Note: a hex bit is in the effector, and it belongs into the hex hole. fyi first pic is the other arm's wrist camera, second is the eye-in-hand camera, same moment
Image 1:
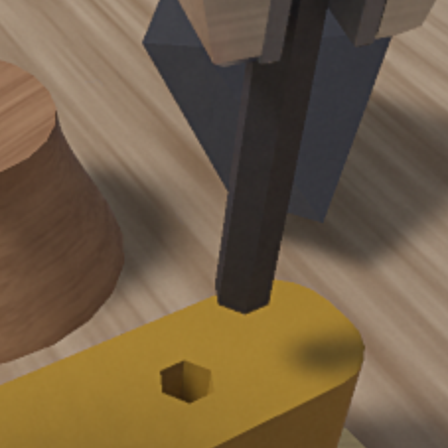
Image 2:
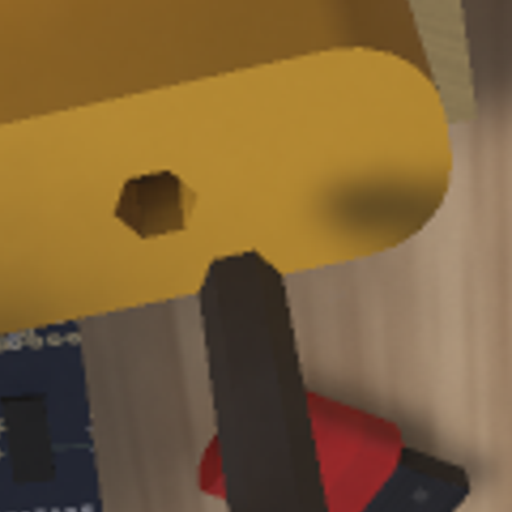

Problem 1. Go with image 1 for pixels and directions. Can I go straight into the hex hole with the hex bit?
No. Shift the hex bit 5.5 mm left and 3.8 mm closer to the camera. Then slide it straight in.
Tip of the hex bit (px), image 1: (241, 297)
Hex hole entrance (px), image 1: (186, 381)
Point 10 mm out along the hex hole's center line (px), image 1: (193, 328)
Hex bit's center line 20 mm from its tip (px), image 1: (263, 166)
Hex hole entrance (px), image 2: (155, 204)
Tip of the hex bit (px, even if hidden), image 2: (240, 280)
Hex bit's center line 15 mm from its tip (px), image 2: (257, 390)
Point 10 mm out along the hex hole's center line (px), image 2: (162, 268)
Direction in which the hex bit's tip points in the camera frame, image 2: [-0.03, -0.63, 0.77]
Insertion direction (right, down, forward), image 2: [-0.03, -0.63, 0.77]
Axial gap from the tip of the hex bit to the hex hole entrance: 13.0 mm
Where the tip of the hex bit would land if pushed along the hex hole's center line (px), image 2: (227, 196)
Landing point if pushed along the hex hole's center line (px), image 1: (229, 367)
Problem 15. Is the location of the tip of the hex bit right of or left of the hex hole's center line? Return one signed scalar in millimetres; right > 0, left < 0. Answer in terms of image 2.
6.7
